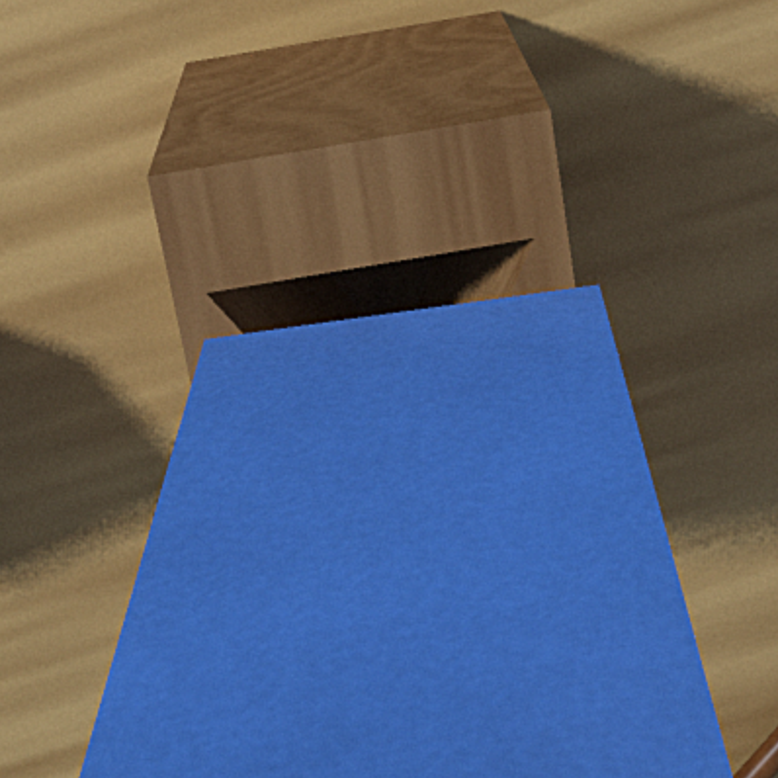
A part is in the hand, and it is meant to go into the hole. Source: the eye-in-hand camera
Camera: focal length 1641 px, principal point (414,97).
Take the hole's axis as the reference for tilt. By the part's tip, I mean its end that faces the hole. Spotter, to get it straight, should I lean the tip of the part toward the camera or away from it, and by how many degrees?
Away from the camera, 2°

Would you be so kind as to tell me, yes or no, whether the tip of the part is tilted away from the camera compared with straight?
No

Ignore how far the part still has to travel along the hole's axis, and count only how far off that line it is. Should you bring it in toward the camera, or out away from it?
Out away from it

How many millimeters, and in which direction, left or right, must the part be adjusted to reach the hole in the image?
2.6 mm, left

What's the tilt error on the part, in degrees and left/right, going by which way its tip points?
3° right

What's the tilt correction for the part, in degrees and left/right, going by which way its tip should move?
3° left

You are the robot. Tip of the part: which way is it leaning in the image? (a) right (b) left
a
